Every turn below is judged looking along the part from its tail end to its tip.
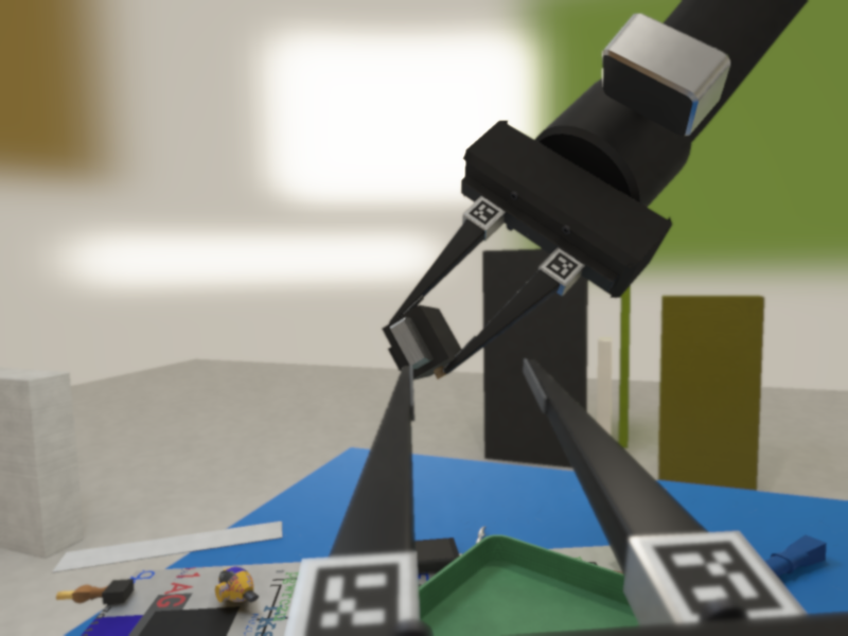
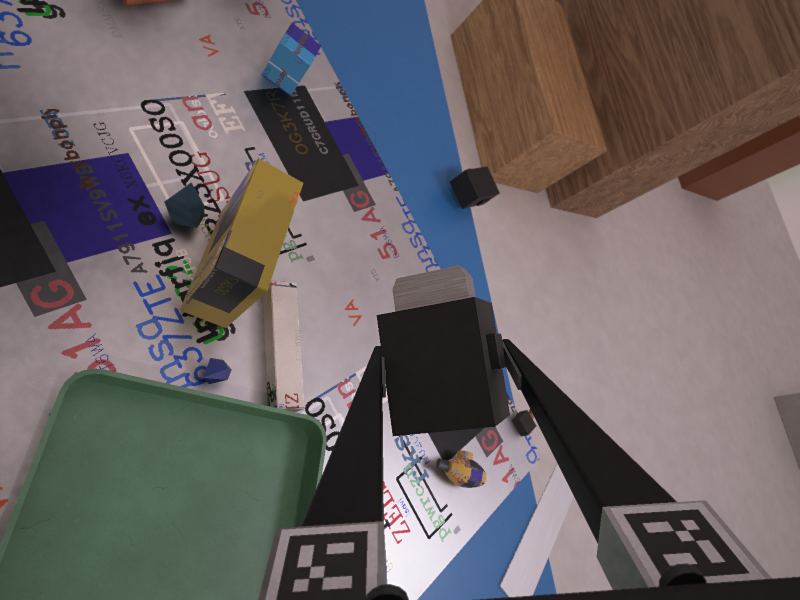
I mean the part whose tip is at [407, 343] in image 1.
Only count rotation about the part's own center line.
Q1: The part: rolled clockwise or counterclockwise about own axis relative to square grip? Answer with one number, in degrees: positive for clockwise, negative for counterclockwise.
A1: -23.0
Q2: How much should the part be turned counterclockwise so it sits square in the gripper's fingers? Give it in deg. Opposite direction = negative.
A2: -23.0
